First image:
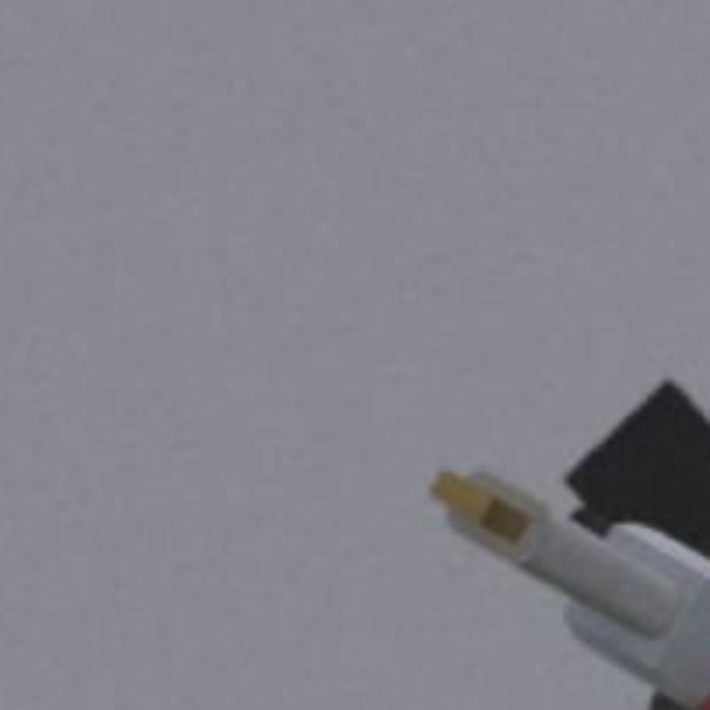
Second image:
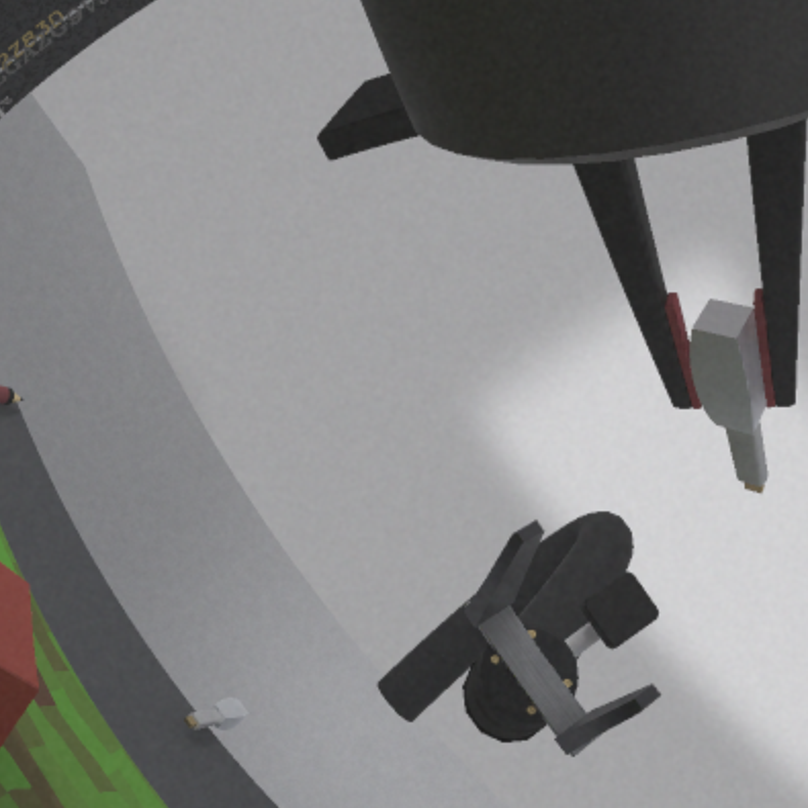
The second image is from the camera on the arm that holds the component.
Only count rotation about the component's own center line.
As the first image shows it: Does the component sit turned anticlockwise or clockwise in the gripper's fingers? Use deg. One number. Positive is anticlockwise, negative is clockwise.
+18.4
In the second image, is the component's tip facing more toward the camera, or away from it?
Away
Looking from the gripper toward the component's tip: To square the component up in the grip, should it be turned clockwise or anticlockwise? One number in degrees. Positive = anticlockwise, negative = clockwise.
+18.4
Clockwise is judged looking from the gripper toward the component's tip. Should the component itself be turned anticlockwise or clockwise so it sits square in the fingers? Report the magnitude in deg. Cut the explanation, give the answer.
18.4 degrees anticlockwise
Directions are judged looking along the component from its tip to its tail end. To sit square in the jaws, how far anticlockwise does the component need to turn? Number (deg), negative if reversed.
-18.4
